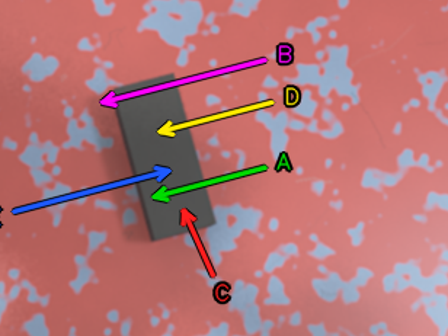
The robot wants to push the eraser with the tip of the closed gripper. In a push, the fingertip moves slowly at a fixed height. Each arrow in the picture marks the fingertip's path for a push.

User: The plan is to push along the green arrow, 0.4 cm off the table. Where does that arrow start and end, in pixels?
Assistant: From (265, 167) to (154, 196)

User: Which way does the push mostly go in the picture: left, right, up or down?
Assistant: left

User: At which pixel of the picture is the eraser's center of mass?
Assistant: (162, 159)

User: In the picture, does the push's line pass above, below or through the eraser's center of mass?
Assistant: Below it

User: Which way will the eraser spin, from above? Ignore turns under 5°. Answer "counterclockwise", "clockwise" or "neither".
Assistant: clockwise
